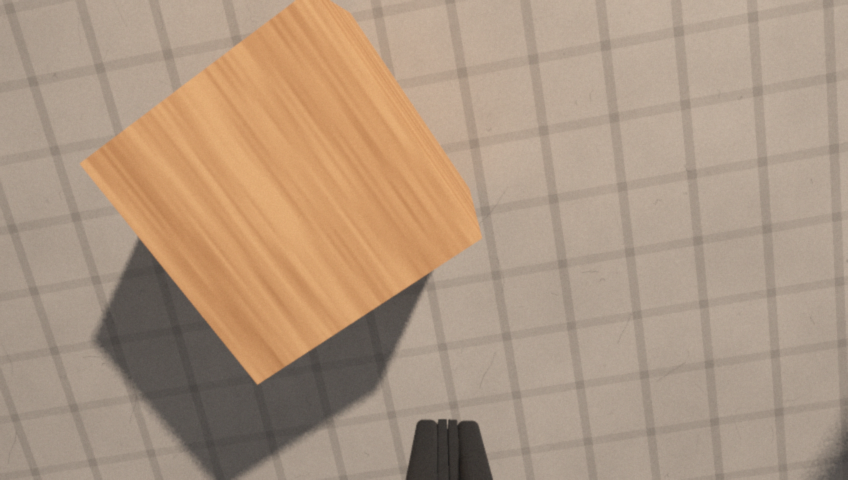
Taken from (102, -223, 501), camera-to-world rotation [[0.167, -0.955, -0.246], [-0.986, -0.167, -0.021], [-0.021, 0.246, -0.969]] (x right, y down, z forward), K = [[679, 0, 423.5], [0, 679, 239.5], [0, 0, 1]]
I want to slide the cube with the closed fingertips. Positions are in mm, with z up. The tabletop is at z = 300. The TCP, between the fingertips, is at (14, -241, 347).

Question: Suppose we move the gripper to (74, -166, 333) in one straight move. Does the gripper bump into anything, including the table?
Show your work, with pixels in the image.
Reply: Path of the gripper's tip: (447, 434) to (192, 144)
Height above the table: 47 mm to 33 mm
After 33 mm, a finger hits the cube at (318, 342).
Answer: Yes

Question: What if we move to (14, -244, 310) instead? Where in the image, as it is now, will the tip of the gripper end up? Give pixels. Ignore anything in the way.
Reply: (455, 372)

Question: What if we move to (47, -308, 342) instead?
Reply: (736, 350)
